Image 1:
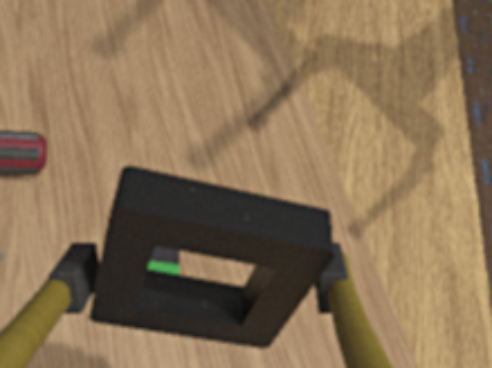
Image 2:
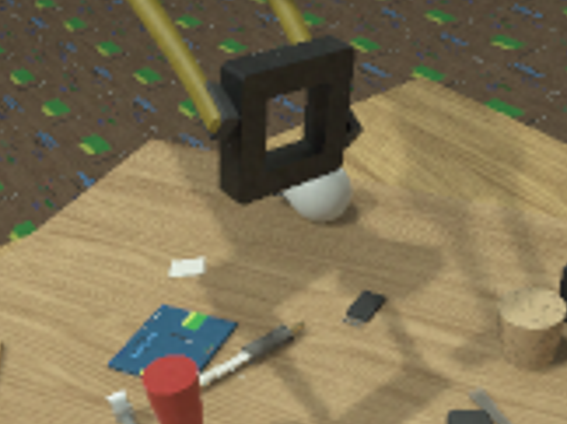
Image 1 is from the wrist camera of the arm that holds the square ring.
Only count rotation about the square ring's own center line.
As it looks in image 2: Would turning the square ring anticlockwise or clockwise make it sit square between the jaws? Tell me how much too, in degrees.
19° clockwise
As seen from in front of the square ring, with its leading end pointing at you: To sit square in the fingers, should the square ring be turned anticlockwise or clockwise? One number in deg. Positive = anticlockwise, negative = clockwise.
-19
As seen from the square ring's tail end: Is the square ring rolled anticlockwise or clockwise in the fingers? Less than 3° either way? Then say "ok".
Clockwise
